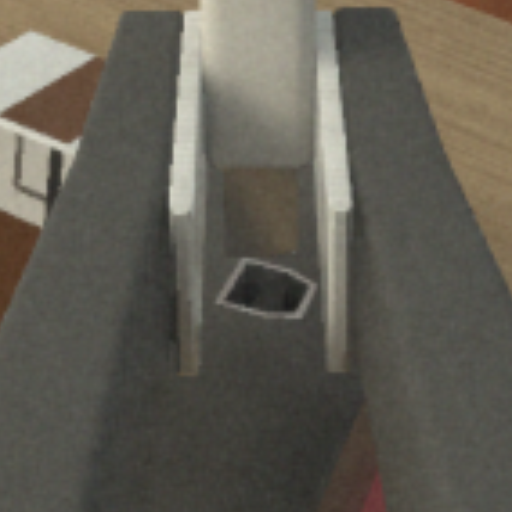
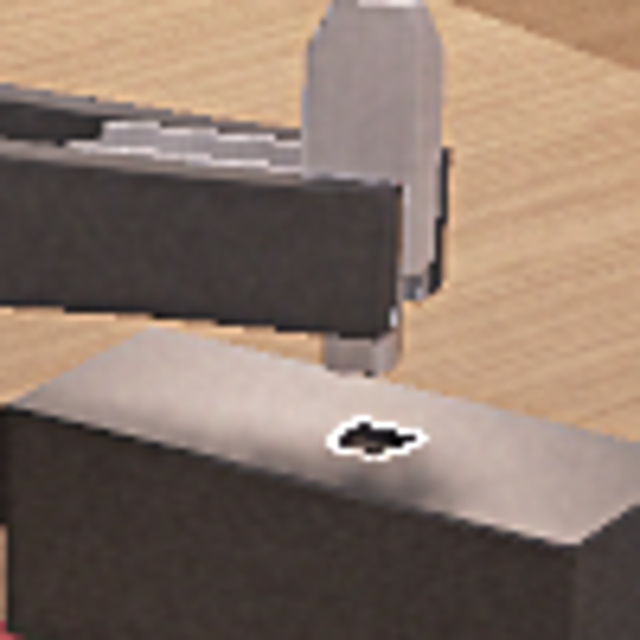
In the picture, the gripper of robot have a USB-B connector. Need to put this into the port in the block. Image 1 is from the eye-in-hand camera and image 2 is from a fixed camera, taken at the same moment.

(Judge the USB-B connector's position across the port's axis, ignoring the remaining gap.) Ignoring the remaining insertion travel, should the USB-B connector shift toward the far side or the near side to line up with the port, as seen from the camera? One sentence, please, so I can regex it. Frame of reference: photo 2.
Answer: It should shift toward the near side.
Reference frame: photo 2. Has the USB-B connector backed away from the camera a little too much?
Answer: Yes
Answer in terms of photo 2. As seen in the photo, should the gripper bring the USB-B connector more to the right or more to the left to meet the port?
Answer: It should bring it more to the right.
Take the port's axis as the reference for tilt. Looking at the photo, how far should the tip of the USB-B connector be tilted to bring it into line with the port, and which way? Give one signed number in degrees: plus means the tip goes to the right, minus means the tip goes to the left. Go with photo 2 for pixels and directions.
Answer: 3°
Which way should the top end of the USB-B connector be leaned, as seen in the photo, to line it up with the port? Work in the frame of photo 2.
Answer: Left
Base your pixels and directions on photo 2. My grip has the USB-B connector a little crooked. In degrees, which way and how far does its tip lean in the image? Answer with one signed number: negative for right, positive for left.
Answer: 3°
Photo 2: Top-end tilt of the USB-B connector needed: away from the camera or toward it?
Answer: The top end needs tilting 7° toward the camera.
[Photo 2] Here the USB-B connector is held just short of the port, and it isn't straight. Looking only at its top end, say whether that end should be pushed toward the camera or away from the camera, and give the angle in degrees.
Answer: Toward the camera, 7°
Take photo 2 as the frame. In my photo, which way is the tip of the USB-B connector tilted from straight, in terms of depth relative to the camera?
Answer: Toward the camera
